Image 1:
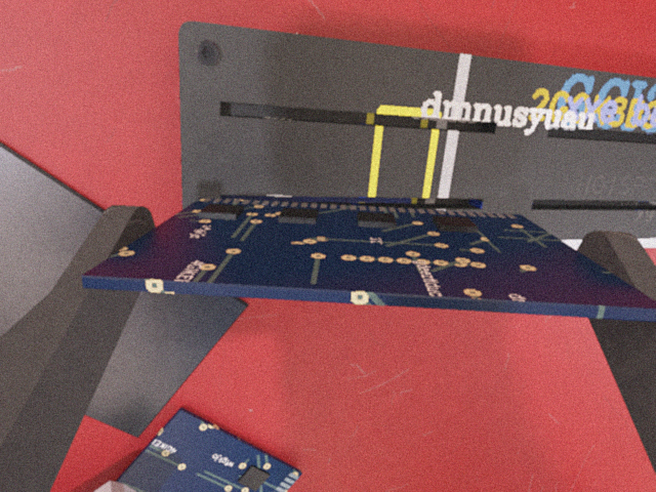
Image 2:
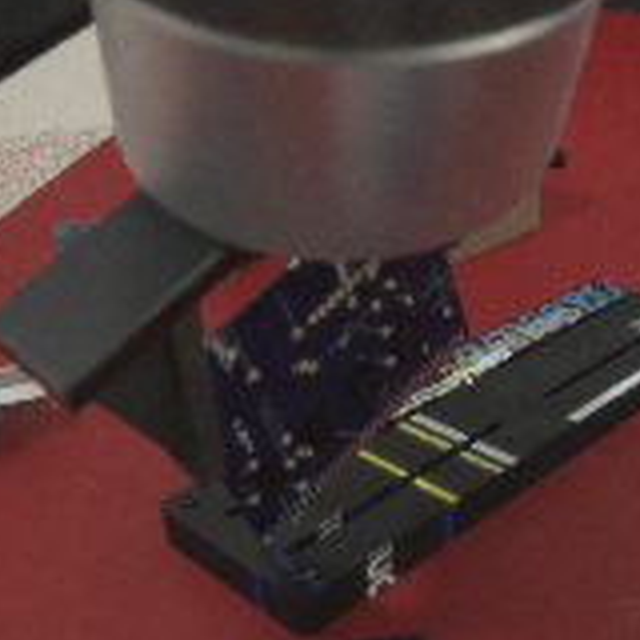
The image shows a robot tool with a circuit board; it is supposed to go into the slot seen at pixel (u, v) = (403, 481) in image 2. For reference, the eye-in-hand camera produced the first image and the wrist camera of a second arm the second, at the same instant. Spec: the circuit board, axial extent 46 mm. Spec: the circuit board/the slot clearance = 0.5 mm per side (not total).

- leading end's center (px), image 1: [359, 209]
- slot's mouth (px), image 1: [363, 202]
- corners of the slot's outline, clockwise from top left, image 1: [221, 195], [482, 199], [480, 209], [221, 207]
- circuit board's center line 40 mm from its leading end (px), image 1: [367, 278]
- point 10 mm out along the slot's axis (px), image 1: [379, 212]
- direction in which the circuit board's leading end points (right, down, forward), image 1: [0.04, -0.31, 0.95]
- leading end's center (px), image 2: [372, 435]
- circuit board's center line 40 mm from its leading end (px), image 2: [308, 286]
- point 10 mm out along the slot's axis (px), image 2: [402, 442]
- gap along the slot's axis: 14.2 mm
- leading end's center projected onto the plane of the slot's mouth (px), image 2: [376, 491]
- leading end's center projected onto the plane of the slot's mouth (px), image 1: [337, 195]
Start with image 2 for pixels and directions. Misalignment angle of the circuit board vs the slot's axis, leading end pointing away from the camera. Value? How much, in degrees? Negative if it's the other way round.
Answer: 14
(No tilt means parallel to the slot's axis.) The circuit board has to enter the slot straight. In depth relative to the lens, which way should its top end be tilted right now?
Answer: Away from the lens
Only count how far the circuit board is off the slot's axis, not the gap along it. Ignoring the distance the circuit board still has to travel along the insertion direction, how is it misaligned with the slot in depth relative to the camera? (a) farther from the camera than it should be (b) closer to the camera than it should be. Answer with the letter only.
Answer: b
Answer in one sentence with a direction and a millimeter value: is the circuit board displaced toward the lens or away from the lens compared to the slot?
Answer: It is displaced 3.3 mm toward the lens.
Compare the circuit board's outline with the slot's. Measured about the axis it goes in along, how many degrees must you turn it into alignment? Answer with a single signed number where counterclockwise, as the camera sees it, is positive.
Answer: -2 degrees
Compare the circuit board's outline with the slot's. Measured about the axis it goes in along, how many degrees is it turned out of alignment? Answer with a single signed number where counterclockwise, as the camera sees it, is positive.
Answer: +2 degrees
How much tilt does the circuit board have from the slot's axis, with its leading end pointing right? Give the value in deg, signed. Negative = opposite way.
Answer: 14
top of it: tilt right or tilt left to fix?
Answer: right
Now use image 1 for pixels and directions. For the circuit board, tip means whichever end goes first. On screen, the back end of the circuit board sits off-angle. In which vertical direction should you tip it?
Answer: Down
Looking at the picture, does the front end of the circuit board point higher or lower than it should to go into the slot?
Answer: lower
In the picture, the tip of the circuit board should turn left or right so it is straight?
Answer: left
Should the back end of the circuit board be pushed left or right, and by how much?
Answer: Right, 19°
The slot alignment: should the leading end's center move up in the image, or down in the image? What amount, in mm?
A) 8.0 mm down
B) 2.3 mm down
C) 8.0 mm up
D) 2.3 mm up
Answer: B
